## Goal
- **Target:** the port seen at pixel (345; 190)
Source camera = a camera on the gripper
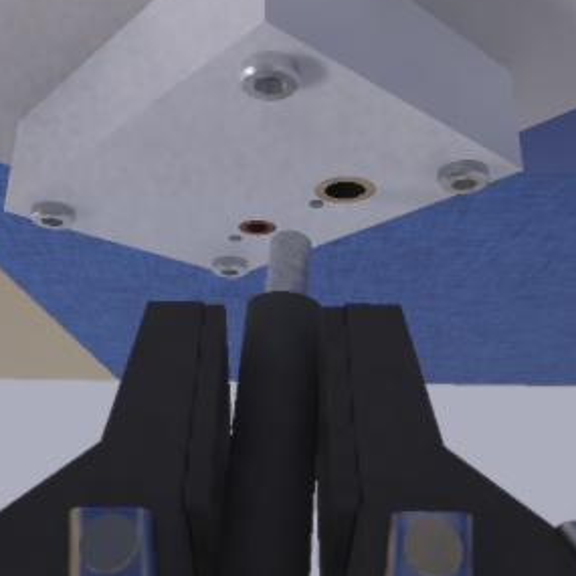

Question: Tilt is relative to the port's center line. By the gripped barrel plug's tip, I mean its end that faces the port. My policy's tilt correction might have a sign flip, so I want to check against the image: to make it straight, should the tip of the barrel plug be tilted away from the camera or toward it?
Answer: The tip should be tilted toward the camera.
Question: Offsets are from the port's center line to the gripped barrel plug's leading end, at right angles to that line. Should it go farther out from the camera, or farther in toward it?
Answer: Farther out from the camera, 1.5 mm.
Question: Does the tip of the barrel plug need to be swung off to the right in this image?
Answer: No.
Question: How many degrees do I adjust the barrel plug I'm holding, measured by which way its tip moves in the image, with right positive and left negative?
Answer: -3°
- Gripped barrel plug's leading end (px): (291, 237)
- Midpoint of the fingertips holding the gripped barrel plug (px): (273, 363)
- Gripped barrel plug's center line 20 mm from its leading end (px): (279, 377)
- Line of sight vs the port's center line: 65 degrees
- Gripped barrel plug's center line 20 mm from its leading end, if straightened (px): (290, 388)
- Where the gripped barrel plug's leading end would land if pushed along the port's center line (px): (291, 186)
